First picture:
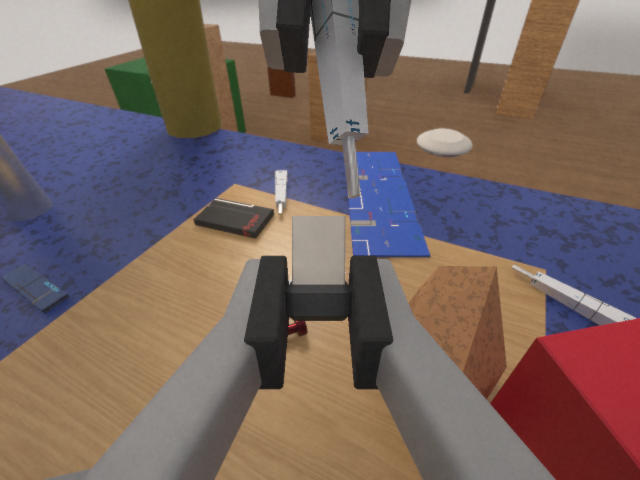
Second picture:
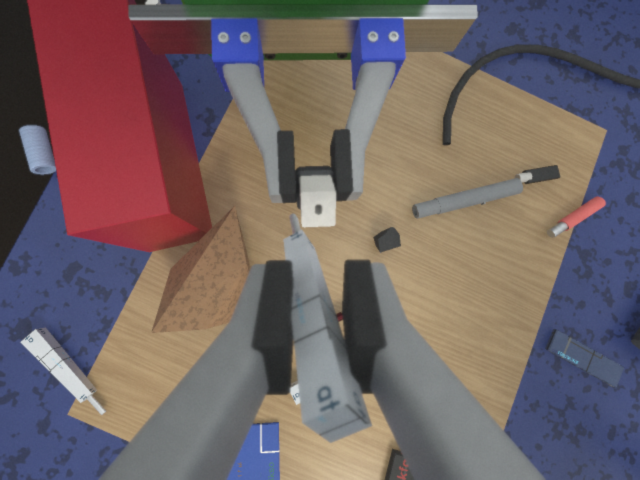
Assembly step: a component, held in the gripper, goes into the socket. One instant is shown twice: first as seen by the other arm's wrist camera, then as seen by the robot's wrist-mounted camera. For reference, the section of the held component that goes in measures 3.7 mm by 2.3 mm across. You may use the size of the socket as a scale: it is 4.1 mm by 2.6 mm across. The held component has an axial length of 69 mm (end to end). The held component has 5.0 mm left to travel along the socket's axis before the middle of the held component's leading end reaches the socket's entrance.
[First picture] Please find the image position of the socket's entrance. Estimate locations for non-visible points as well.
[318, 217]
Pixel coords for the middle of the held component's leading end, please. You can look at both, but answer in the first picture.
[354, 196]
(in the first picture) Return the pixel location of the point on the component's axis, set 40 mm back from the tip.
[337, 40]
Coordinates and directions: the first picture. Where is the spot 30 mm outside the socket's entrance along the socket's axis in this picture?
[318, 92]
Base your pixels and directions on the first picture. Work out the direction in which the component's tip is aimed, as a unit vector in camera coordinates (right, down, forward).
[0.10, 0.99, -0.05]
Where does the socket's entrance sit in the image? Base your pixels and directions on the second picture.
[318, 209]
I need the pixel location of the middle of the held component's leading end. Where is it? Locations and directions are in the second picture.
[293, 217]
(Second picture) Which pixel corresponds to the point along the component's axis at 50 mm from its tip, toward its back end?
[320, 338]
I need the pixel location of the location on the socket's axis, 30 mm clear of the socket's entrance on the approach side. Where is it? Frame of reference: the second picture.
[326, 256]
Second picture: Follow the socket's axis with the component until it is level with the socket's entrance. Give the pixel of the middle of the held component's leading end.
[293, 211]
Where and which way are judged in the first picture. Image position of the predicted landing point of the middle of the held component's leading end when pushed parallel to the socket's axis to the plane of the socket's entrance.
[354, 217]
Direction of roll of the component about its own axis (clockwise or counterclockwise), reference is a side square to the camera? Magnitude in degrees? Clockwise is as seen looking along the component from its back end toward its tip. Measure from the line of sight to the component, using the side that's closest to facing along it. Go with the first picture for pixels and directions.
Hard to tell from this view: probably between 20° counterclockwise and 51° counterclockwise. A closer look or another angle would help.
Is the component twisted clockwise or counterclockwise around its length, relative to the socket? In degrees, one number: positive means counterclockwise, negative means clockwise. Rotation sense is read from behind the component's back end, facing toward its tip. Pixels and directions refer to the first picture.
27
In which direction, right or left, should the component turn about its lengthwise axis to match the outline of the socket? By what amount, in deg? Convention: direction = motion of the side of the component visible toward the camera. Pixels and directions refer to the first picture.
Left, 27°
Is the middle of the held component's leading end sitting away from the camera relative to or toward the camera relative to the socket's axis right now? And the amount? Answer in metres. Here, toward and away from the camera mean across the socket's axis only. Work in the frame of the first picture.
Away, 0.0007 m
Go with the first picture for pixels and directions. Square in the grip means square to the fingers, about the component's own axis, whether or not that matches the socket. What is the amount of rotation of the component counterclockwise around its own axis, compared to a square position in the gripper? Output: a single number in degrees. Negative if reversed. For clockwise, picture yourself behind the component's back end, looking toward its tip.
26
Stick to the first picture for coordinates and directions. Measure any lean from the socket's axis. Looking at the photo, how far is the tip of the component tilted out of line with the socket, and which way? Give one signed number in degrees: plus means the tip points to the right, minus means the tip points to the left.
6°
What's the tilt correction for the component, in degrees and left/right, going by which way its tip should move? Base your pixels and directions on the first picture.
6° left
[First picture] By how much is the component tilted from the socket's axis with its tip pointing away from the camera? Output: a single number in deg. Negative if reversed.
-6
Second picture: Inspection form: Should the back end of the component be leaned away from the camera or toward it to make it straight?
The back end should be leaned 6° toward the camera.
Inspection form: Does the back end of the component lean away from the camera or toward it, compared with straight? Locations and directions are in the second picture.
The back end leans 6° away from the camera.
